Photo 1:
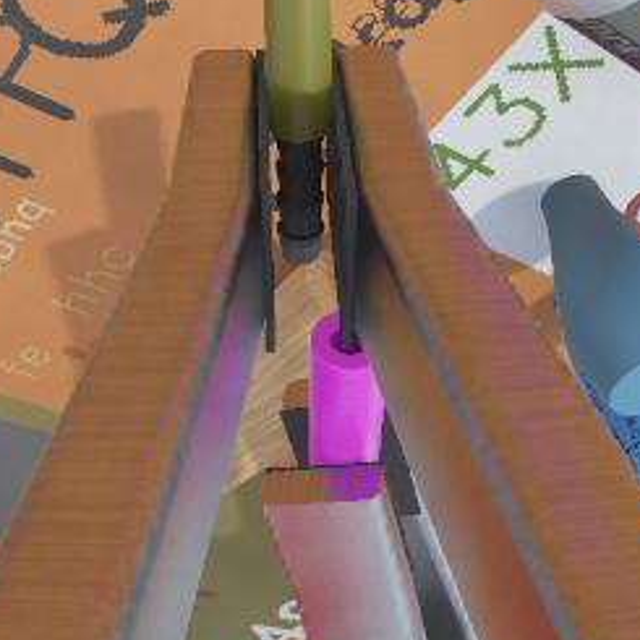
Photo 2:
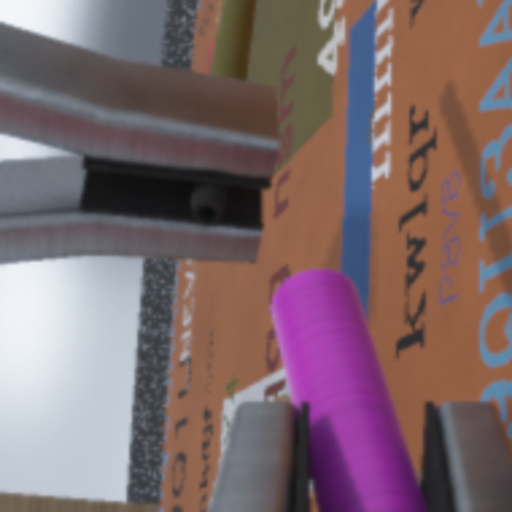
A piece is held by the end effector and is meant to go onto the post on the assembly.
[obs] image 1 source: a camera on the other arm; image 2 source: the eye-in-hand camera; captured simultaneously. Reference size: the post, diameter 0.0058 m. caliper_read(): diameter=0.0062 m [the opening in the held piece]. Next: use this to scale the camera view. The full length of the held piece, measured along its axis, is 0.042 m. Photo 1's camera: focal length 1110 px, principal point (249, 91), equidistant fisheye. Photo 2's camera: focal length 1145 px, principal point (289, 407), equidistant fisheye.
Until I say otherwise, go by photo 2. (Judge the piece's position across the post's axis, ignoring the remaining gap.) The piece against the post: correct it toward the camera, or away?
away

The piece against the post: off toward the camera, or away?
toward the camera

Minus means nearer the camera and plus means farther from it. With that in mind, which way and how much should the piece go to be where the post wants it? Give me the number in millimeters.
+6.3 mm

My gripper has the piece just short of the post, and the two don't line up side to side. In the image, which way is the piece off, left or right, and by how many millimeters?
Right, 16.4 mm

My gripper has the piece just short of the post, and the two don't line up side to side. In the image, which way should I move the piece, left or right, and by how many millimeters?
Left, 16.4 mm

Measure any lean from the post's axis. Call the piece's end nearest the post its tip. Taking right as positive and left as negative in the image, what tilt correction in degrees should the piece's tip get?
11°

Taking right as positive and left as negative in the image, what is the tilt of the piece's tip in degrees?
-11°

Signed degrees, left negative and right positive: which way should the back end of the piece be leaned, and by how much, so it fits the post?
-11°
